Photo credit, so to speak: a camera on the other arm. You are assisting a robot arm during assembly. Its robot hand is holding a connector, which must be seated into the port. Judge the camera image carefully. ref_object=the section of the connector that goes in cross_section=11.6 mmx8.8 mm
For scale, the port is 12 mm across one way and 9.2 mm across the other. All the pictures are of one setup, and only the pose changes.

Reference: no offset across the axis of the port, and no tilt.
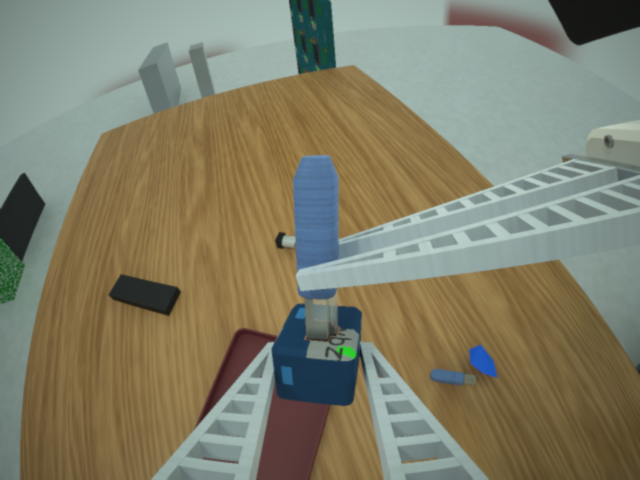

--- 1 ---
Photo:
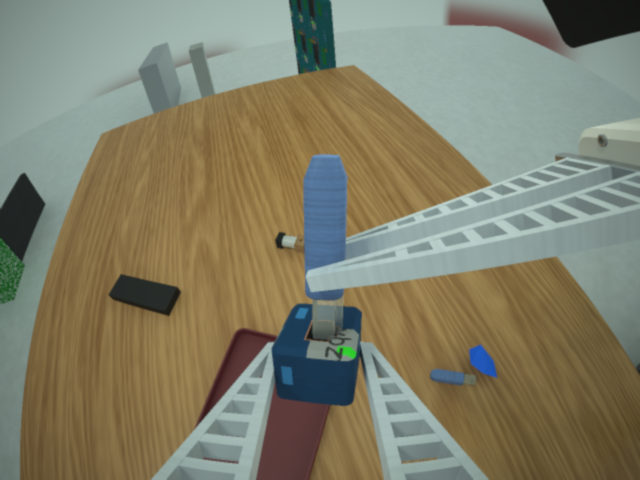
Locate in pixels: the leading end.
x=325, y=329
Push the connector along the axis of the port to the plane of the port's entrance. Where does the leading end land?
x=325, y=330

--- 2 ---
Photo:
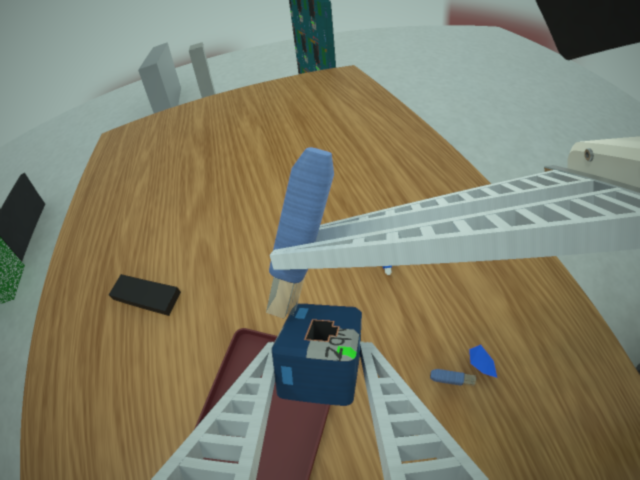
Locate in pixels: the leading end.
x=279, y=307
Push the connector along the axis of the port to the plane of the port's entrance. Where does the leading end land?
x=280, y=316

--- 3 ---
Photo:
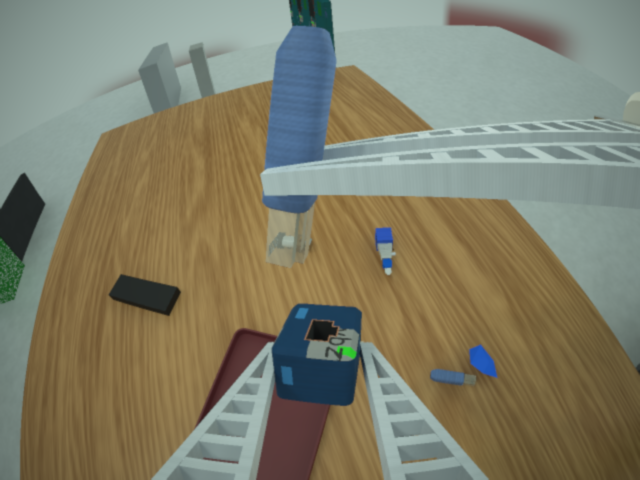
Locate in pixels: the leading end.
x=285, y=254
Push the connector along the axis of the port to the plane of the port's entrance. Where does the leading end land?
x=291, y=352

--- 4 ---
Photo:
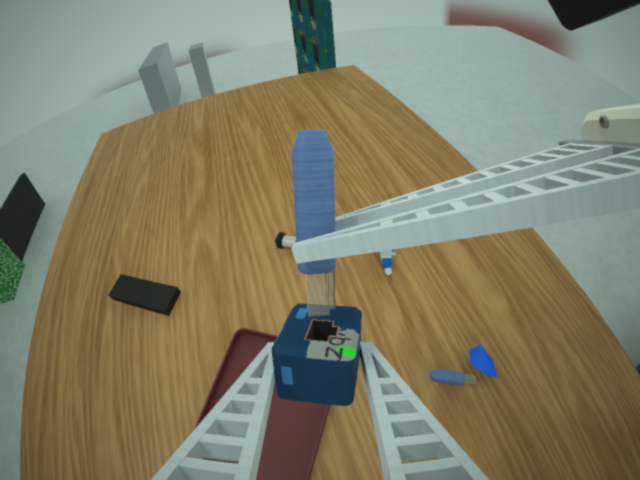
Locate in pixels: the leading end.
x=317, y=306
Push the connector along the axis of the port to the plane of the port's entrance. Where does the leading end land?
x=318, y=326

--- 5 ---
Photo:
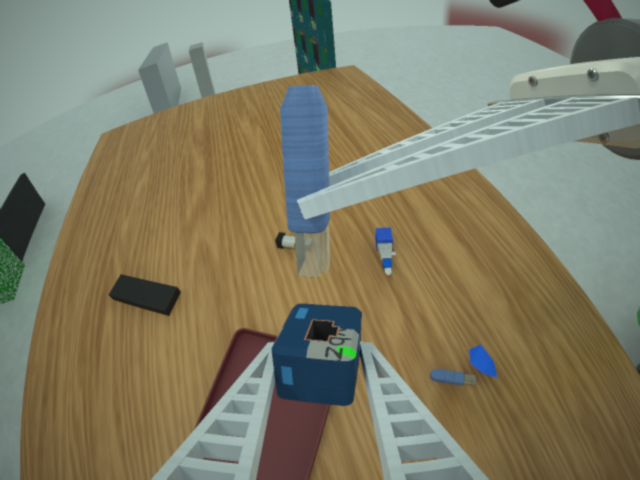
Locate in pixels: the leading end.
x=311, y=268
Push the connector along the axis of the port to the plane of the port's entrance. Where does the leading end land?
x=313, y=322
